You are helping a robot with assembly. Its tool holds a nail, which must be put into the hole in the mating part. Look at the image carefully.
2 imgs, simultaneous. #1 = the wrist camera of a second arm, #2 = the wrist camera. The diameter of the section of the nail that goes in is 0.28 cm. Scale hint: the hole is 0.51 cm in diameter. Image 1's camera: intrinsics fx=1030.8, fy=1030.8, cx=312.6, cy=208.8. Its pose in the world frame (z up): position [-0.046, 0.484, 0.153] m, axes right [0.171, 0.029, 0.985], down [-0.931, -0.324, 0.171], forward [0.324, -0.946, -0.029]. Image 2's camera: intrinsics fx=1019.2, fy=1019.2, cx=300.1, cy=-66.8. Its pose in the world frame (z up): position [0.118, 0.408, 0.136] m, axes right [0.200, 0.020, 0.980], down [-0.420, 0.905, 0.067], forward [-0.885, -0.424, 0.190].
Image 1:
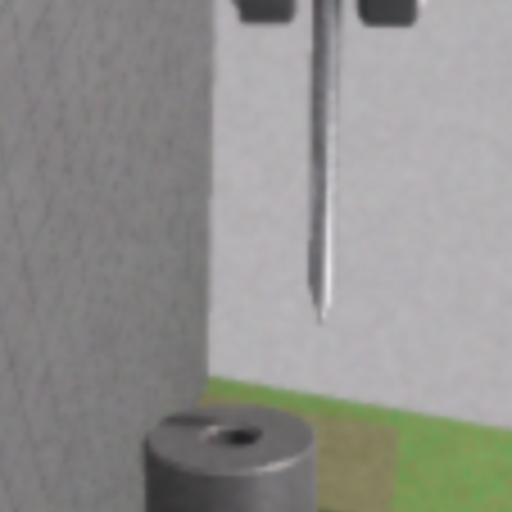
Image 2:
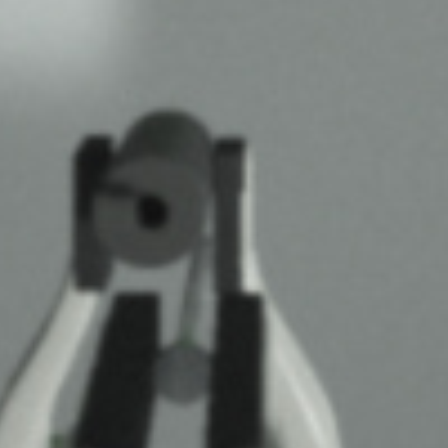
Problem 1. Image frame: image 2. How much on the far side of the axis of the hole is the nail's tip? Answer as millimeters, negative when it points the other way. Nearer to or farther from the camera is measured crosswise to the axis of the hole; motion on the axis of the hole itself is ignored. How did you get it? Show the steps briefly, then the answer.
Image 2: leading end at x=205, y=235, hole at x=149, y=213
Image 1: leading end at x=322, y=326, hole at x=231, y=434
Let g be the gap along the axis, d the offset away from image 2's camera, and s the offset to the right in image 2
s ≈ 8.4 mm
In image 2 it looks 0.5 mm out along the axis: 0.34 g + 0.94 d - 0.07 s = 0.5
In image 1 it looks 10.1 mm out along the axis: 0.92 g - 0.36 d - 0.11 s = 10.1
Solving: g = 10.9 mm, d = -2.8 mm
So: -2.8
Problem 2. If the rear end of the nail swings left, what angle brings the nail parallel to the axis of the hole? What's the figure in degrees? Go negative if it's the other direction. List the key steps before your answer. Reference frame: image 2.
Leading end at x=205, y=235
30 mm back along its center line: x=188, y=337
If it were straight, that would be at x=188, y=337
The difference has a component of 0.0 px left
At about 9.45 px/mm, that's 0.0 / 9.45 = 0.0 mm
Its rear end leans asin(0.0 / 30) = 0° that way
So: 0
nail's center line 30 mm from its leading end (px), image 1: x=326, y=12
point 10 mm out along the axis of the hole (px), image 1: x=231, y=336
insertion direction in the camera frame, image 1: [-0.01, 0.98, 0.18]
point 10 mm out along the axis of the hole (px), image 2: x=140, y=238
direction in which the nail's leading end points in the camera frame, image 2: [-0.03, -0.07, 1.00]
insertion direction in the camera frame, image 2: [-0.03, -0.07, 1.00]
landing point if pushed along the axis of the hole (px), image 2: x=209, y=208
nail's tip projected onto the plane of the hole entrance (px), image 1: x=320, y=432
